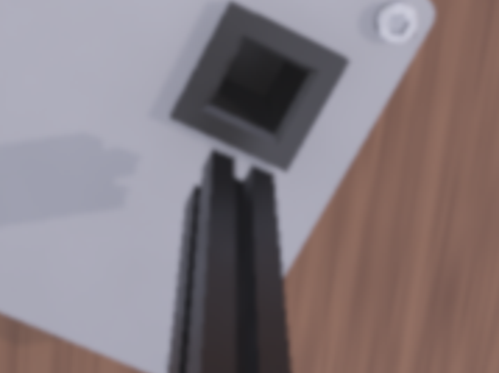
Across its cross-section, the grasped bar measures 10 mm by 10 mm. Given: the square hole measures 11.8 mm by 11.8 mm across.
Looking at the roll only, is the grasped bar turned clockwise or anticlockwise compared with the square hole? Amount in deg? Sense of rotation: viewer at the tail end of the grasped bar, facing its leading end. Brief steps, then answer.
Across its leading end, its midline runs from [198, 176] to [260, 201]
Matched to the square hole, that would run from [199, 175] to [259, 203]
So it's rolled about 3° anticlockwise
Answer: anticlockwise, 3 degrees
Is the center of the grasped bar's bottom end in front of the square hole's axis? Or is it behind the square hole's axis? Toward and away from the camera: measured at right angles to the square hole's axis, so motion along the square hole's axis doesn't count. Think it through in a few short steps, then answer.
Leading end at [229, 189], square hole at [259, 90]
Gap along the axis ≈ 10.6 mm
Pushed straight in, it lands at [226, 161]
Its miss has a component of 63.8 px away from the viewer
Scale that way ≈ 5.95 px/mm
Offset = 63.8 / 5.95 = 10.7 mm
Answer: behind
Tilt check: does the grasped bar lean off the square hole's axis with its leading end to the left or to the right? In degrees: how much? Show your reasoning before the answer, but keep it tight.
Leading end at [229, 189]
30 mm back along its center line: [228, 306]
If it were straight, that would be at [241, 296]
The difference has a component of 15.4 px to the left
At about 8.5 px/mm, that's 15.4 / 8.5 = 1.8 mm
Its tail end leans asin(1.8 / 30) = 3° that way, so its leading end points to the right
Answer: right, 3 degrees
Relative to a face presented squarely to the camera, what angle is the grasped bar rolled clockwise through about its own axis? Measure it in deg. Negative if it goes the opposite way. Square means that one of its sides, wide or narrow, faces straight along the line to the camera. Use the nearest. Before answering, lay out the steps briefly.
Across its leading end, its midline runs from [198, 176] to [260, 201]
Square to the camera, that would run from [195, 188] to [263, 189]
So it's rolled about 24° clockwise
Answer: 24
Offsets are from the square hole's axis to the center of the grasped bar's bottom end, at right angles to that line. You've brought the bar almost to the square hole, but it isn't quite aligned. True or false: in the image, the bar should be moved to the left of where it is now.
False
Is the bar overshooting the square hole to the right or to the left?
left
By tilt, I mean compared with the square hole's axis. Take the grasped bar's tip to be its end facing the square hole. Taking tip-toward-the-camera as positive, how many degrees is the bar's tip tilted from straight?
2 degrees
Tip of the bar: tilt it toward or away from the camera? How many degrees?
Away, 2°
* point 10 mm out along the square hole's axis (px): [265, 112]
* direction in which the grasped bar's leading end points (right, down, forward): [0.01, -0.32, 0.95]
